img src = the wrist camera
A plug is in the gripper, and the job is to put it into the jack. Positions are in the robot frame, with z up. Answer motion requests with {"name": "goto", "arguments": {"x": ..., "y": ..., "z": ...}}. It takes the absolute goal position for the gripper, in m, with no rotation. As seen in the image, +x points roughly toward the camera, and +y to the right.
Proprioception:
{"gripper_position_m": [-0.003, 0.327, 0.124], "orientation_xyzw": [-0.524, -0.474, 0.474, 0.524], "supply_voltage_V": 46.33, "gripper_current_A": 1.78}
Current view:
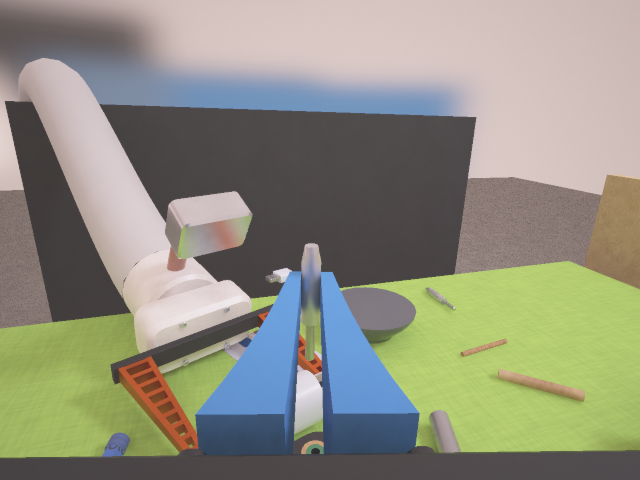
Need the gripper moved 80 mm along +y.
{"name": "goto", "arguments": {"x": -0.003, "y": 0.407, "z": 0.124}}
